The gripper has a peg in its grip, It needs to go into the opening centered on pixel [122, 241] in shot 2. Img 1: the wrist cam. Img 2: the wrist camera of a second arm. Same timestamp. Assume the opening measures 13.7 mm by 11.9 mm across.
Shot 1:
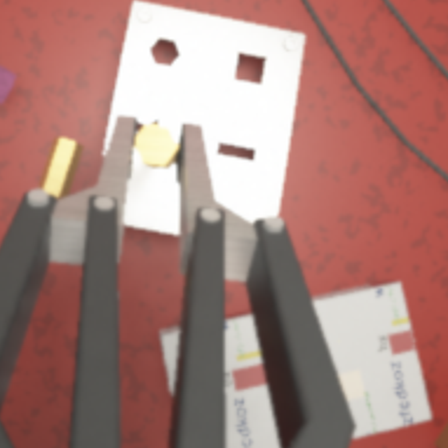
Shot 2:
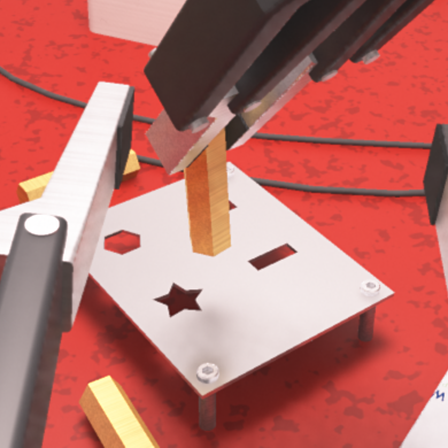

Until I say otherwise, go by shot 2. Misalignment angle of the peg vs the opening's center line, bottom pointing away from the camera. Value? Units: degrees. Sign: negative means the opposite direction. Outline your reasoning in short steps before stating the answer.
If it were straight, the peg would be seen about 52° from end-on
It's seen about 47° from end-on
Its tail end leans 52 - 47 = 5° closer to the camera, so its bottom points farther from the camera
=> 5
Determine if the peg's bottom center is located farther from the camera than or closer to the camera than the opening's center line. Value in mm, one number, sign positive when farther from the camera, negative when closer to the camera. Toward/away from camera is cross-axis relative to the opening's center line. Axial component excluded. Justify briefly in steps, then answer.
Shot 2: bottom at [210, 241], opening at [122, 241]
Shot 1: bottom at [162, 153], opening at [164, 51]
Let g be the gap along the axis, d the offset away from shot 2's camera, and s the offset to the right in shot 2
s ≈ 27.4 mm
In shot 2 it looks -2.1 mm out along the axis: 0.79 g + 0.62 d - 0.03 s = -2.1
In shot 1 it looks -36.0 mm out along the axis: 0.25 g + 0.86 d - 0.45 s = -36.0
Solving: g = 25.9 mm, d = -35.0 mm
=> -35.0
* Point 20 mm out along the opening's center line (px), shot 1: [168, 39]
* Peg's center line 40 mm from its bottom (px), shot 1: [156, 146]
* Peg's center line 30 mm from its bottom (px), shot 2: [204, 163]
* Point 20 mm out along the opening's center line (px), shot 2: [119, 192]
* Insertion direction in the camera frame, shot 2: [-0.05, 0.85, 0.52]
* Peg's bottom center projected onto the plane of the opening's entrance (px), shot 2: [210, 308]
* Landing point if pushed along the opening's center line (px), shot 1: [158, 158]
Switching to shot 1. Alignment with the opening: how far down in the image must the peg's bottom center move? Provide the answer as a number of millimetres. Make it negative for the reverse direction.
-44.5
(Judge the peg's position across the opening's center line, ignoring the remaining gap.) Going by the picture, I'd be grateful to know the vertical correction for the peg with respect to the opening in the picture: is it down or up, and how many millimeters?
Up, 44.5 mm
